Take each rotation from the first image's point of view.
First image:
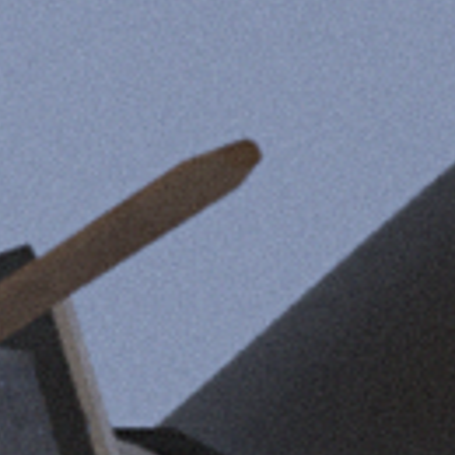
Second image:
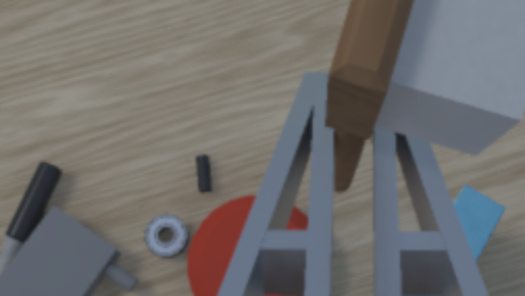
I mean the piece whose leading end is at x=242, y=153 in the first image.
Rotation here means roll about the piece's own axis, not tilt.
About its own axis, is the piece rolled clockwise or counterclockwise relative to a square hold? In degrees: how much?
counterclockwise, 16°
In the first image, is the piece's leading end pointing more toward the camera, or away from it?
toward
